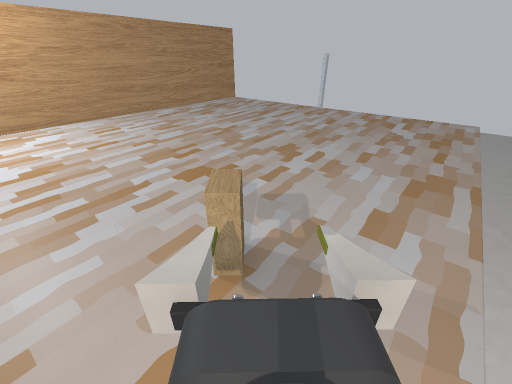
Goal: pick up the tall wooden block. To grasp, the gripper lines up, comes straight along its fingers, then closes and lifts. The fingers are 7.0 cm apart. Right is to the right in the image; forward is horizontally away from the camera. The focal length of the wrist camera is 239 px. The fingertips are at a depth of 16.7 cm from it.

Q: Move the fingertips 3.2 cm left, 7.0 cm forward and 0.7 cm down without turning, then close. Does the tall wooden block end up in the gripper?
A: Yes.

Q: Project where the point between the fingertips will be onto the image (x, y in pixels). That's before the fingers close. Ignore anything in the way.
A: (231, 189)
